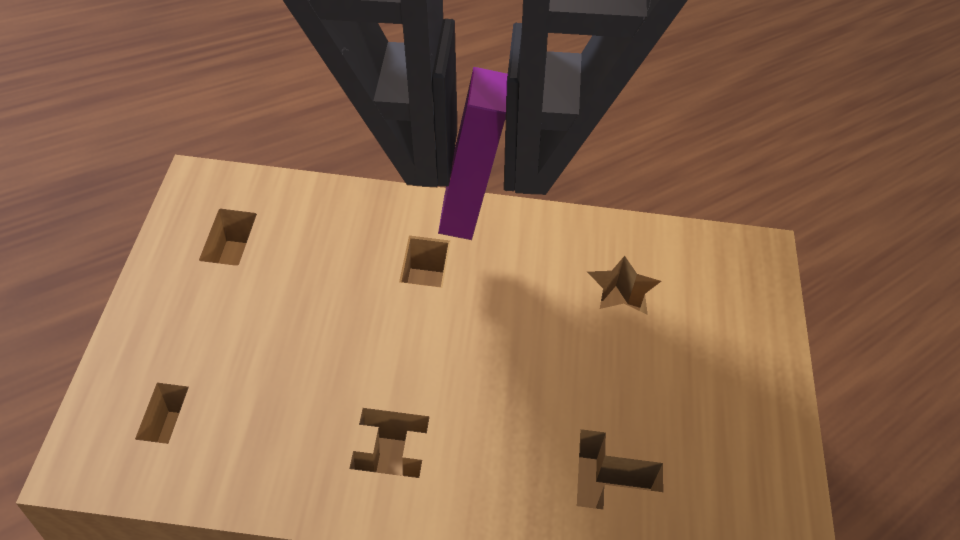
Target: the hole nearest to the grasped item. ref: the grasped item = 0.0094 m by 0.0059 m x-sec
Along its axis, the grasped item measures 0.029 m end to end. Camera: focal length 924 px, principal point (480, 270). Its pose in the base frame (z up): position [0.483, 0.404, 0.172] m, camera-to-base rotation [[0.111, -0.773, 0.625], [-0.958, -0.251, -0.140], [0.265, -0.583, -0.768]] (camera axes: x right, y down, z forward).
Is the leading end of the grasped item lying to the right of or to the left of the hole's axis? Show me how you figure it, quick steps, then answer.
Tip at (457, 218), hole at (425, 261)
Gap along the axis ≈ 12.8 mm
Pushed straight in, it lands at (454, 264)
Its miss has a component of 29.6 px to the right
Scale that way ≈ 5.43 px/mm
Offset = 29.6 / 5.43 = 5.5 mm
So: right
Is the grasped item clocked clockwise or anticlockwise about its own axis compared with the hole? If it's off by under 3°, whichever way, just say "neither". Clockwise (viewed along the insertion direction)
neither
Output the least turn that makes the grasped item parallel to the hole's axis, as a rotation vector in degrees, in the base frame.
[-7, -2, 0]
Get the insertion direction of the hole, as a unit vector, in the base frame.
[0.00, -0.21, -0.98]
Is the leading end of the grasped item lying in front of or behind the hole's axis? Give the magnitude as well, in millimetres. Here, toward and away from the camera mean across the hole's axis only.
in front, 0.5 mm
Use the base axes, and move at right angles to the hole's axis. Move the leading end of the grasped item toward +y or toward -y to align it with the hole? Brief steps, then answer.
Move to the right ≈ -5.5 mm, along [0.11, -0.97, 0.21]
Move away from the viewer ≈ 0.5 mm, along [0.99, 0.10, -0.02]
y: -5.5 × -0.97 + 0.5 × 0.1 = 5.4 mm
So: +y
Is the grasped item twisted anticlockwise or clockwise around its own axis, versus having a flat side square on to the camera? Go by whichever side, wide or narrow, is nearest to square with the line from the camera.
anticlockwise
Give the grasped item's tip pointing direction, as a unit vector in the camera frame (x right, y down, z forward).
[-0.19, 0.62, 0.76]
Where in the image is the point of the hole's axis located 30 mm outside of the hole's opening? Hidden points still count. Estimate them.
(427, 142)
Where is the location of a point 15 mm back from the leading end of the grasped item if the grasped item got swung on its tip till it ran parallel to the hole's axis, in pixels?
(461, 155)
